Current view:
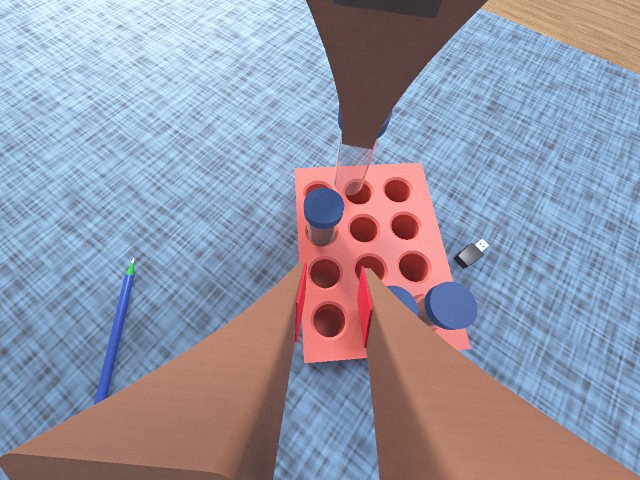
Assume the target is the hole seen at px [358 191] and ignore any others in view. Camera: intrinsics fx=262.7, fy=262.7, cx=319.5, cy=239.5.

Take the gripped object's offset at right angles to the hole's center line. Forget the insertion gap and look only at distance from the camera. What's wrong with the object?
Too close to the camera.
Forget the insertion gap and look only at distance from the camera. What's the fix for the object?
Move it away from the camera.
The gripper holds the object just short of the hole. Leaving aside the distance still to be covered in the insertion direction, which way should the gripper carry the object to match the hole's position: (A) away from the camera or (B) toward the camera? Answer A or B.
A
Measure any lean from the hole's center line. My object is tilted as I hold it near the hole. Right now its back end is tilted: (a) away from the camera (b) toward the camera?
b
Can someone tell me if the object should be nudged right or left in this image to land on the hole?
It should be nudged right.
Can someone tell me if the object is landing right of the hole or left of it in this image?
It's landing left of it.
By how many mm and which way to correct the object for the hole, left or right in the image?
10.4 mm right
